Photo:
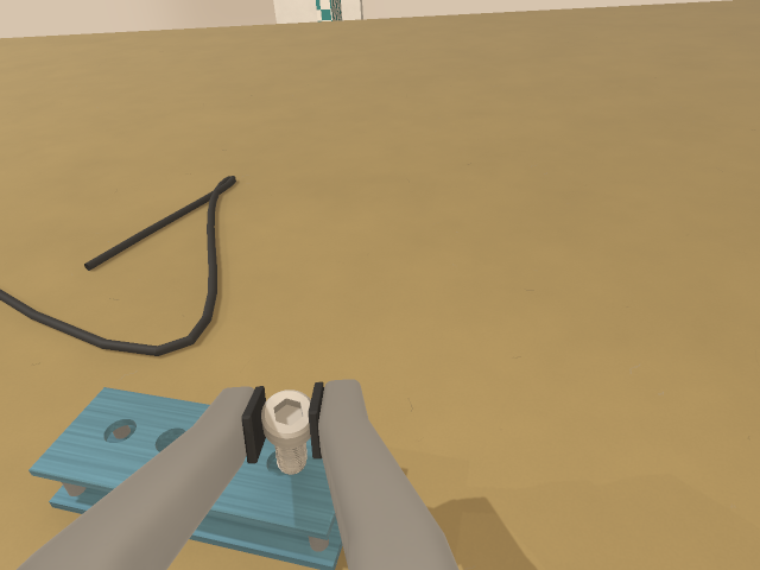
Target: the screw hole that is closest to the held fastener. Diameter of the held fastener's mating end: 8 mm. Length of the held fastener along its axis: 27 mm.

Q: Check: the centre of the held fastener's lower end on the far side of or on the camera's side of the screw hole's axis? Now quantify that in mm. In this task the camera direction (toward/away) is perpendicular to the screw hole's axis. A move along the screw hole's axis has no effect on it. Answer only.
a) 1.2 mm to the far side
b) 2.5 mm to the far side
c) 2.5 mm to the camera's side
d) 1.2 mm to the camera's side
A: c
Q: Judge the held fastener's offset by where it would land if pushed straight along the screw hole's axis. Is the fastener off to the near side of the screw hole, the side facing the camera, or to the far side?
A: near
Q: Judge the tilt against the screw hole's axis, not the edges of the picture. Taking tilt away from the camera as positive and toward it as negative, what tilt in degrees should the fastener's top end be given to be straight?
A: +16°
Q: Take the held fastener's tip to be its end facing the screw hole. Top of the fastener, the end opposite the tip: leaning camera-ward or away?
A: Camera-ward
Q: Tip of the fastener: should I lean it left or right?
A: Right.
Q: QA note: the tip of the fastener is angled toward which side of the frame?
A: Left
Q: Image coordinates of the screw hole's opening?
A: [283, 461]
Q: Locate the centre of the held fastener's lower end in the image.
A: [291, 460]
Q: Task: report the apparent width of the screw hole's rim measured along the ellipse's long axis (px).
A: 35 px
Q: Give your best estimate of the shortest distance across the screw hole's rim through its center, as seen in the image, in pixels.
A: 26 px
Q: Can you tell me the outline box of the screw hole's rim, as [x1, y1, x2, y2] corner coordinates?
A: [266, 447, 300, 475]
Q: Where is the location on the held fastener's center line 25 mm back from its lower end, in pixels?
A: [288, 416]
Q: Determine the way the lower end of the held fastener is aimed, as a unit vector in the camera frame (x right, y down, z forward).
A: [-0.09, 0.65, 0.75]
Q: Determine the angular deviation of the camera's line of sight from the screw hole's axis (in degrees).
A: 40 degrees
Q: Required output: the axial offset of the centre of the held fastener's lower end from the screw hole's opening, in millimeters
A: 2.2 mm
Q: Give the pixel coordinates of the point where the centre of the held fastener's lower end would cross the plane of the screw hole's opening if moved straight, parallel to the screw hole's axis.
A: [293, 466]
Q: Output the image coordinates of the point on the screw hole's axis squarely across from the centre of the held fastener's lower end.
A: [282, 456]
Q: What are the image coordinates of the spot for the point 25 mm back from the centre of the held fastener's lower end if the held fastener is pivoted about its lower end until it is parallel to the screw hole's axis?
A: [277, 394]
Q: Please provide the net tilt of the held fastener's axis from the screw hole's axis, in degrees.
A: 17 degrees
